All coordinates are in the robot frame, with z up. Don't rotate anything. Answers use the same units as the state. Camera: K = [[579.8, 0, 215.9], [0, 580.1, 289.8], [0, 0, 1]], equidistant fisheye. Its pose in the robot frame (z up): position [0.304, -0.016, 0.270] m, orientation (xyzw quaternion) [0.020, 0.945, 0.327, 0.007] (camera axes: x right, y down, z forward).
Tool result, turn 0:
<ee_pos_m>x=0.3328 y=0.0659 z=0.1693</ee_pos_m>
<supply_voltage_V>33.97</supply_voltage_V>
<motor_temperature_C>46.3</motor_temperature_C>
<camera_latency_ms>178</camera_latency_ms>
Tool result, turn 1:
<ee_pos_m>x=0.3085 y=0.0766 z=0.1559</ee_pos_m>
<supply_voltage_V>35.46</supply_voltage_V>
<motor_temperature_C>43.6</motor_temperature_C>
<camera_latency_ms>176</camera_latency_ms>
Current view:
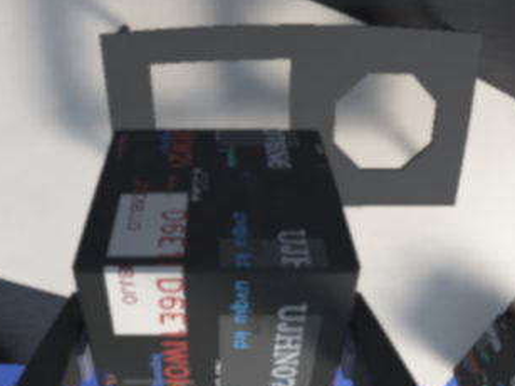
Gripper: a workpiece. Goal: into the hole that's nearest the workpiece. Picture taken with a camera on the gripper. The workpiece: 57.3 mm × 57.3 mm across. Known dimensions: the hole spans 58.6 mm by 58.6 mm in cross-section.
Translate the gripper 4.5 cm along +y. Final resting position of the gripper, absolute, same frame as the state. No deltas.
x=0.3085 y=0.1216 z=0.1559

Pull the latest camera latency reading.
176 ms
